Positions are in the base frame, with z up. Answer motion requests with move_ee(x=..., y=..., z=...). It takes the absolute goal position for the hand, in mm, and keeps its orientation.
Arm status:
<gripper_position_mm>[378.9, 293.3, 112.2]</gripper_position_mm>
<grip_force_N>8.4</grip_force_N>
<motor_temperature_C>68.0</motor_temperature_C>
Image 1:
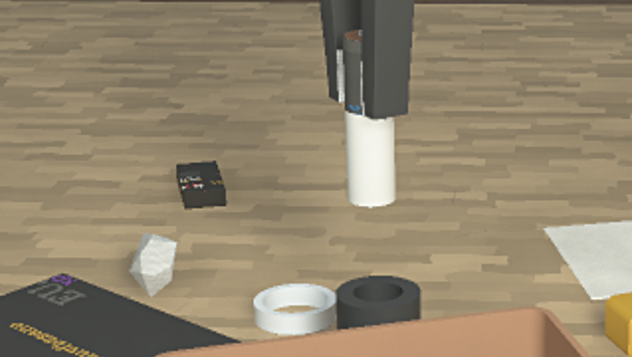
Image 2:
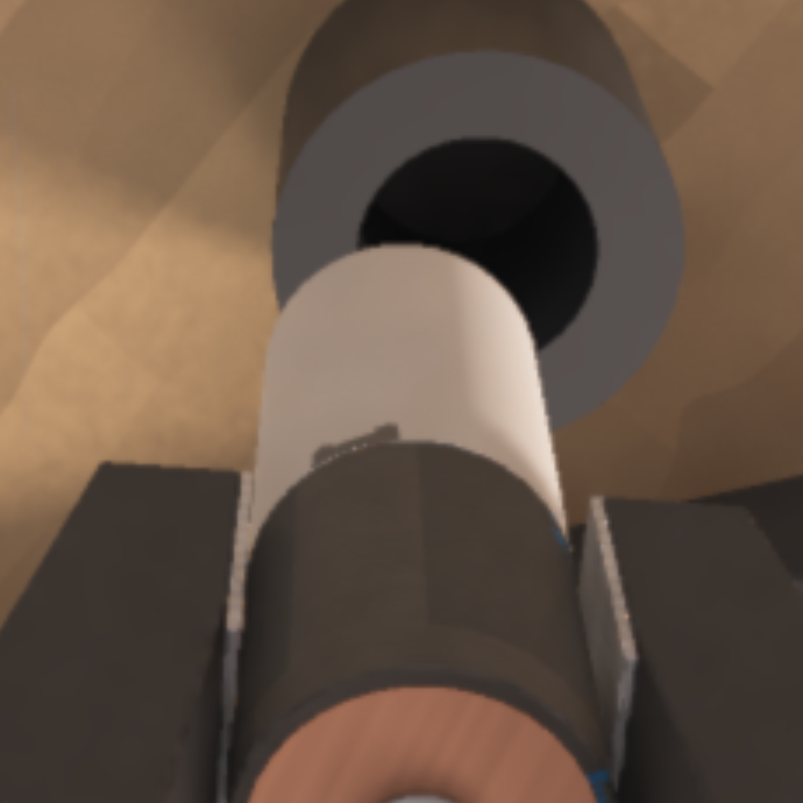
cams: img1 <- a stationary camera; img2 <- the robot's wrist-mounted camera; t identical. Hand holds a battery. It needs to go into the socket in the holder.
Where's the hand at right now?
[378.9, 293.3, 112.2]
